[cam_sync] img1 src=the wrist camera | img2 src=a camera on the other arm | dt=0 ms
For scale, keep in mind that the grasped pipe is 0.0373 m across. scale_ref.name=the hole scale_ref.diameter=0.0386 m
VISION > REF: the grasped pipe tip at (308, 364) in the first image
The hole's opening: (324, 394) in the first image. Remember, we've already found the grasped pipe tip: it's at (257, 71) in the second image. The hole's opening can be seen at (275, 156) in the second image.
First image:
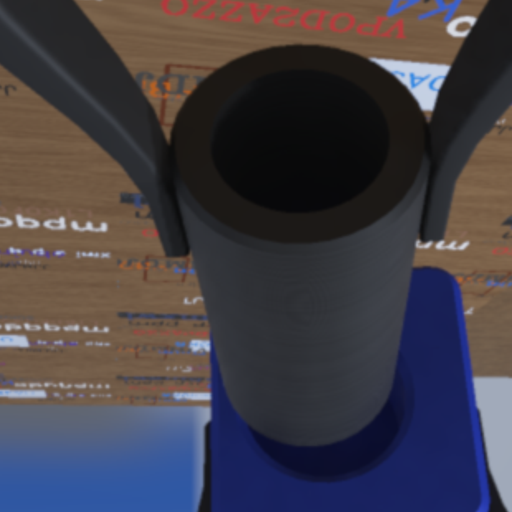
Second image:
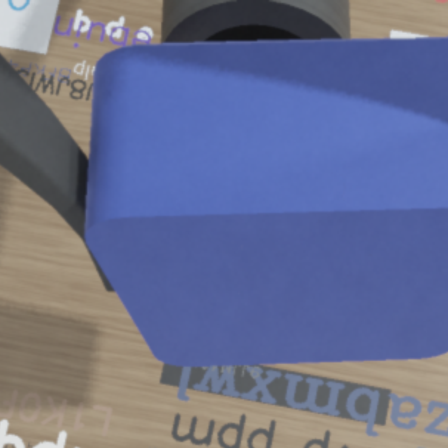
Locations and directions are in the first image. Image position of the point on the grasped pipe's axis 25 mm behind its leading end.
(306, 309)
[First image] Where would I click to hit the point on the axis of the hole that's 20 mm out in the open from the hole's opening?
(323, 361)
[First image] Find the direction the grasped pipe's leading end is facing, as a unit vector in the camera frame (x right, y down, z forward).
[0.01, 0.43, 0.90]
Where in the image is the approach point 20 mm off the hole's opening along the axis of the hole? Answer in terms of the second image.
(273, 66)
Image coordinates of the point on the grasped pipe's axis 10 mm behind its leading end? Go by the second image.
(257, 30)
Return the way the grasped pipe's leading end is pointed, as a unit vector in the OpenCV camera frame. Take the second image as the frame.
[0.03, 0.95, -0.32]
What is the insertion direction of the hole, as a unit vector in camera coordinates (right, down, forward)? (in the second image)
[0.04, 0.95, -0.30]
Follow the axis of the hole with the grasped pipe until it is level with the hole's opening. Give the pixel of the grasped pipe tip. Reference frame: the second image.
(258, 156)
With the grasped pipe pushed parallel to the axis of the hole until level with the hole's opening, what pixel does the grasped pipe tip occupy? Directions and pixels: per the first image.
(310, 396)
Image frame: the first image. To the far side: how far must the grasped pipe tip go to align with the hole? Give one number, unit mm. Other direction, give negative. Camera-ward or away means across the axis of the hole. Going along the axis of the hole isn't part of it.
0.2
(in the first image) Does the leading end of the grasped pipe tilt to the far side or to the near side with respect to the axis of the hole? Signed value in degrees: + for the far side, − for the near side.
-1.6
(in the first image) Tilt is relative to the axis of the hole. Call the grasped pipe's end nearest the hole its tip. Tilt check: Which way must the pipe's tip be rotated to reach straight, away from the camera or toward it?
The tip must be rotated 1.6° away from the camera.
